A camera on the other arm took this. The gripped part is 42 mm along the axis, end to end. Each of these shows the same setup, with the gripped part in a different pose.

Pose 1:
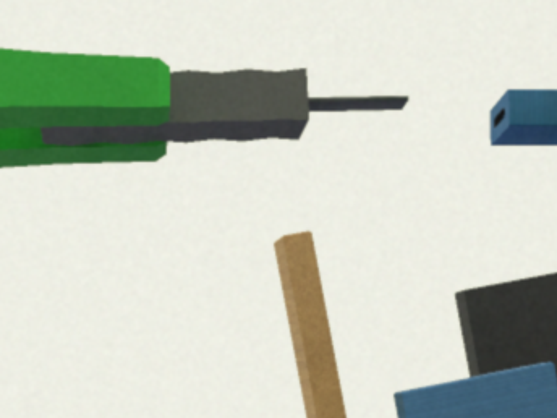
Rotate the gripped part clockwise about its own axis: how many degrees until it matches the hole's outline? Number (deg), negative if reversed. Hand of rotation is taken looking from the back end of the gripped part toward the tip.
0.0
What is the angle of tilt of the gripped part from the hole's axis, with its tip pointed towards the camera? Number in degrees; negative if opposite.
-2.4
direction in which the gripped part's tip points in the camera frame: [1.00, -0.04, 0.06]

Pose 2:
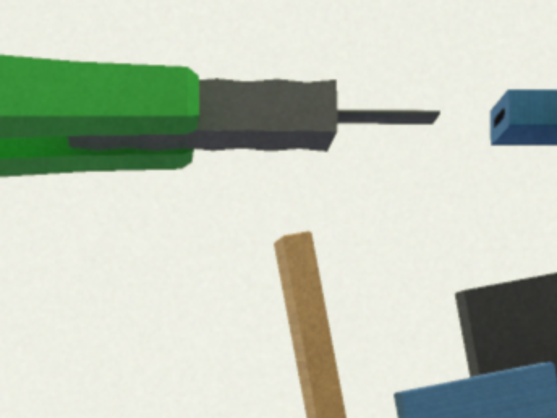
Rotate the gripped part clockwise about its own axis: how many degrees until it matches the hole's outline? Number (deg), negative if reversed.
0.0
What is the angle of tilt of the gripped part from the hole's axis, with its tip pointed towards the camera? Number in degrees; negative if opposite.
0.0
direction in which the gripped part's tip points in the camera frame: [1.00, 0.00, 0.02]

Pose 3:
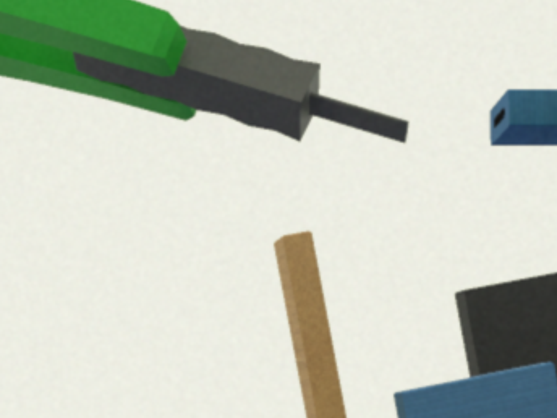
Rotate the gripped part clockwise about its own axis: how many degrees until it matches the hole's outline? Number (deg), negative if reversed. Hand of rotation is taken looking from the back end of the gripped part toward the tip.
18.6
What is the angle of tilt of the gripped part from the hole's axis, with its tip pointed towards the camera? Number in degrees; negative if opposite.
20.7
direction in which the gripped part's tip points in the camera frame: [0.91, 0.35, -0.24]

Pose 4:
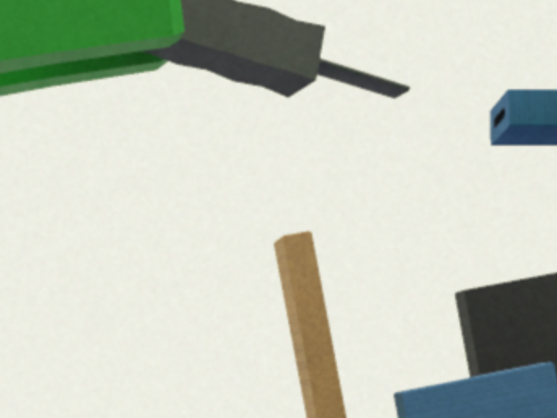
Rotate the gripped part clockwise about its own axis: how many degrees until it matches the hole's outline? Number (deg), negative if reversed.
-3.2
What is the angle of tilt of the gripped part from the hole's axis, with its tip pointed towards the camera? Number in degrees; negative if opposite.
-13.9
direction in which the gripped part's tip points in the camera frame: [0.93, 0.18, 0.31]

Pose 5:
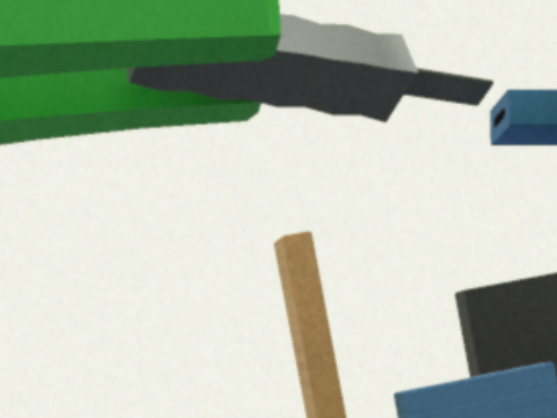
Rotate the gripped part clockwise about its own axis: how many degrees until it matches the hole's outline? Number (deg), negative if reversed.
28.4
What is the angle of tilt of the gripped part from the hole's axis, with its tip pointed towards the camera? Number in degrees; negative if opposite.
-19.8
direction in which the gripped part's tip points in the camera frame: [0.93, 0.03, 0.38]

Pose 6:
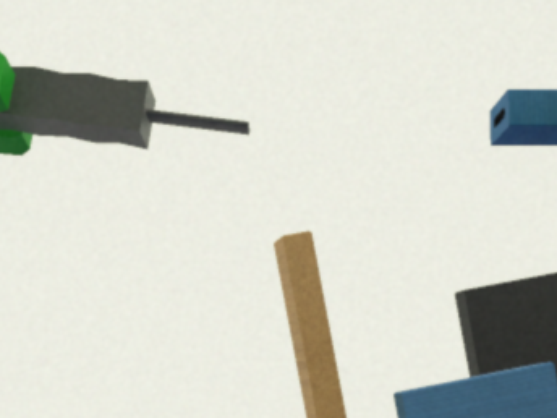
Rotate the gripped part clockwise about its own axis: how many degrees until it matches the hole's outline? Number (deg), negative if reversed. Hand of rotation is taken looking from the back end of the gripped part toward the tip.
-1.9
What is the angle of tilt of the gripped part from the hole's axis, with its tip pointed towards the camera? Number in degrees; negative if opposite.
10.2
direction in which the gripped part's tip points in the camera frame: [0.98, 0.15, -0.12]

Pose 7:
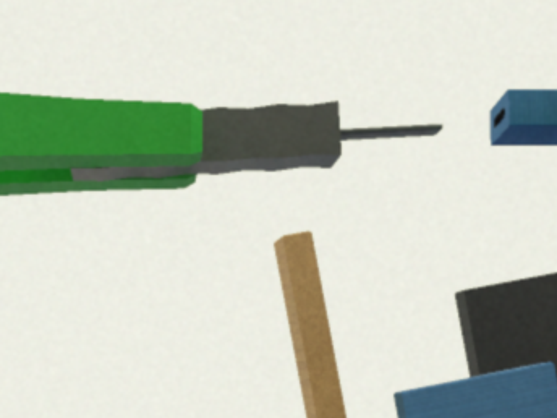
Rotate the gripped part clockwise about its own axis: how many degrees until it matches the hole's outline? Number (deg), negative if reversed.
-5.1
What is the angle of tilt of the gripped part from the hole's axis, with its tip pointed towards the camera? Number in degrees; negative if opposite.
-1.4
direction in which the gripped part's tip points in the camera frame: [1.00, -0.06, 0.03]

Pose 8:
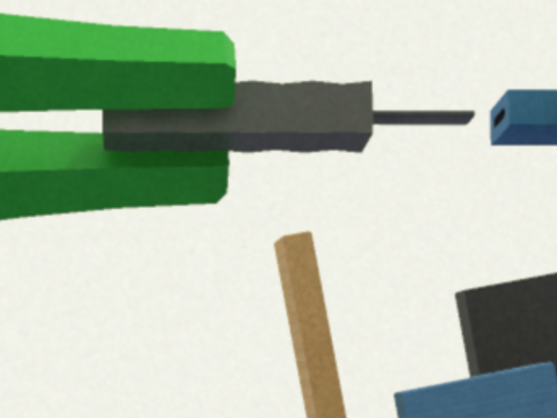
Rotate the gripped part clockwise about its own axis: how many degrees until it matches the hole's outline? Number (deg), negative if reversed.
0.0
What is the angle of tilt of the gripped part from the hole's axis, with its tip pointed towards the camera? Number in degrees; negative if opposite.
0.1
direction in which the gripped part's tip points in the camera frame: [1.00, 0.00, 0.02]
